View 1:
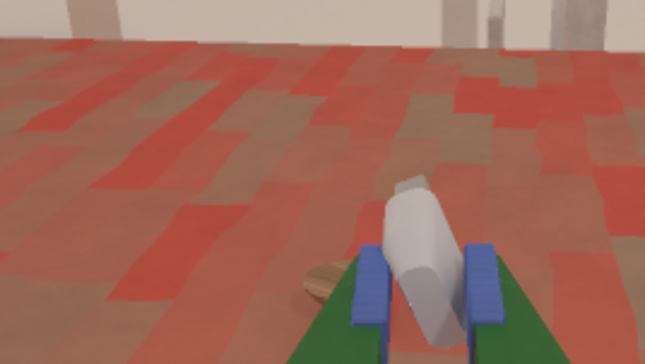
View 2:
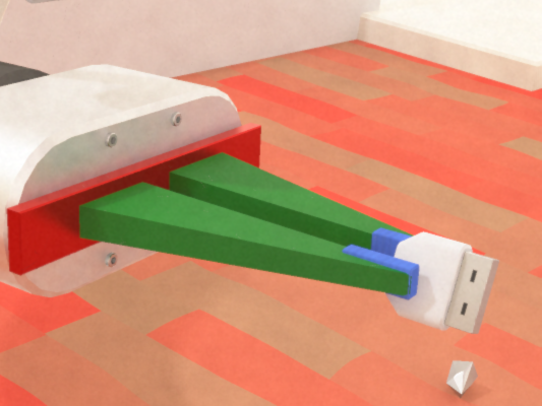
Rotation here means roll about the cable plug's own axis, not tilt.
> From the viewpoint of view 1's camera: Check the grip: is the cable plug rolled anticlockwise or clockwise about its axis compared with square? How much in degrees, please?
anticlockwise, 22°
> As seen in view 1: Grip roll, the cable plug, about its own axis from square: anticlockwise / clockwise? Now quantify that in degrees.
anticlockwise, 22°
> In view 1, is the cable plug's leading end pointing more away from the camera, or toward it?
away
